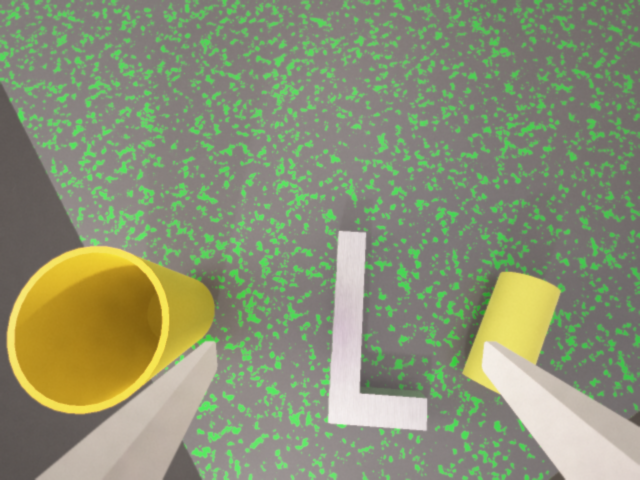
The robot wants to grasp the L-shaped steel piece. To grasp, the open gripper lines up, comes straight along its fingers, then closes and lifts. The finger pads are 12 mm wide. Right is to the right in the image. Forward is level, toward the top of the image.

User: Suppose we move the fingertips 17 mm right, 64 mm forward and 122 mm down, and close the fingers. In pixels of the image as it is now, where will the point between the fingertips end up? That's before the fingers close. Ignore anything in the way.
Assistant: (356, 240)

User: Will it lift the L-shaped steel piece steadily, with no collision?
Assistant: No.
